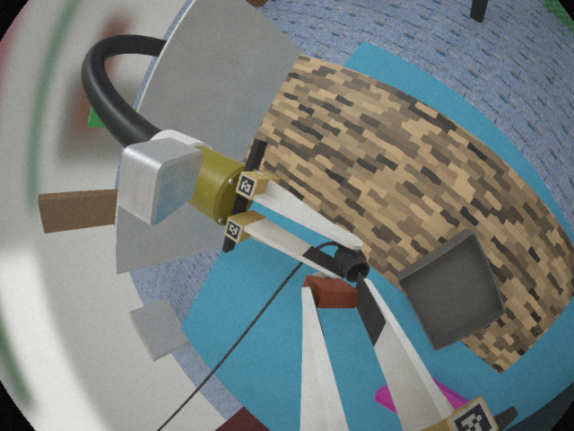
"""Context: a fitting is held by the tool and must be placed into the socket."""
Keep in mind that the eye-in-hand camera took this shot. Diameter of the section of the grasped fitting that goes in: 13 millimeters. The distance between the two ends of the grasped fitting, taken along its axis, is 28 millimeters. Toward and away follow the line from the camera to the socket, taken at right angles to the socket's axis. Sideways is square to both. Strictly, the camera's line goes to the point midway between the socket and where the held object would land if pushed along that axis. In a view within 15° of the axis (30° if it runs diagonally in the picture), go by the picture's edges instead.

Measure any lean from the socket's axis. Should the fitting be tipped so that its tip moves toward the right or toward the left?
Its tip should move toward the right.
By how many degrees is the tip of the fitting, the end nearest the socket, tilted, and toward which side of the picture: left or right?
19° to the left
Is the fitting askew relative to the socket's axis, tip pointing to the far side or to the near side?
Far side
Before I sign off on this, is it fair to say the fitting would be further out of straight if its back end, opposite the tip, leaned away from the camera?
No
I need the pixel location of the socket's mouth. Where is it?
(357, 272)
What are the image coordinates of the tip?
(316, 279)
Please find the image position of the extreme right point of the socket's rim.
(367, 268)
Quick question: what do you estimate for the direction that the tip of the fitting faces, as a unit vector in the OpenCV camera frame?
[-0.36, -0.13, 0.92]
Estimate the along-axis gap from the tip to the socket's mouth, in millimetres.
2 mm
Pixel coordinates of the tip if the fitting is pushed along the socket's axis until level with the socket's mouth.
(316, 277)
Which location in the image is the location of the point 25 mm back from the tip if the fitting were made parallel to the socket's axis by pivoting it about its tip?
(325, 307)
